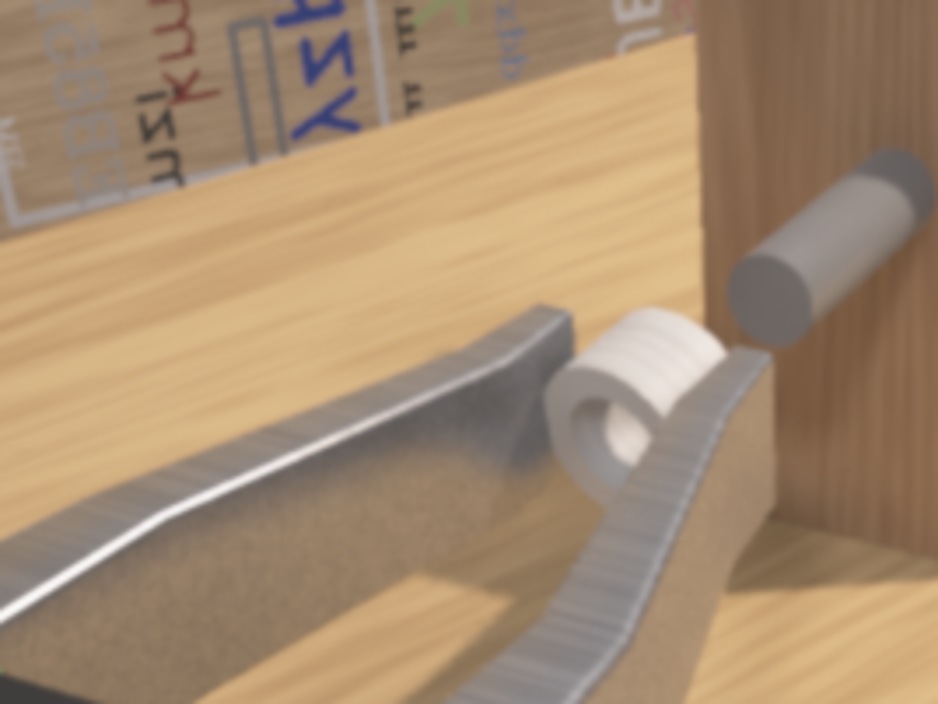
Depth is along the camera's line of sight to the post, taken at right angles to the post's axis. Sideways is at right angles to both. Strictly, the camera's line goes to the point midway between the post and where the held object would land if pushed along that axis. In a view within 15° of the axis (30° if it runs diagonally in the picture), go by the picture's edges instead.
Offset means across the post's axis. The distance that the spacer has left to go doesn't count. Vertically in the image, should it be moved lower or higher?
Higher
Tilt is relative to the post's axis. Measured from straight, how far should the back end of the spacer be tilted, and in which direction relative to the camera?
11.7°, toward the camera
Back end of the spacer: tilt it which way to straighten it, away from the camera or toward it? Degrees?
Toward the camera, 11.7°
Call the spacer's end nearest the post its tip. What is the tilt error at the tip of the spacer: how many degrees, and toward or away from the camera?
11.7° toward the camera
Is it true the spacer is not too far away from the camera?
No
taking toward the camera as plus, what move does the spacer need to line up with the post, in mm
+0.9 mm
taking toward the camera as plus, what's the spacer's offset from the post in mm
-0.9 mm
